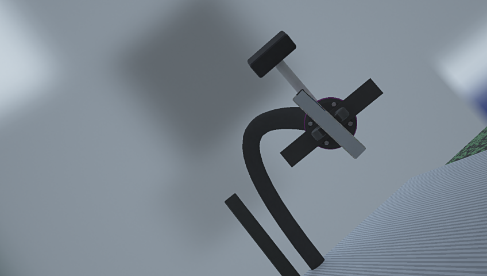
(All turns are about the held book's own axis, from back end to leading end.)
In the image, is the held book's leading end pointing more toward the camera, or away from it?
Toward
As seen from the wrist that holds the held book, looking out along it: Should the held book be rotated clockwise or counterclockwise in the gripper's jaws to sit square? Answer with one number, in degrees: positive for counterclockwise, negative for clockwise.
7
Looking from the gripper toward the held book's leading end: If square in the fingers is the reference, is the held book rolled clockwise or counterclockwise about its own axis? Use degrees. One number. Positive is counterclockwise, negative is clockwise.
-7
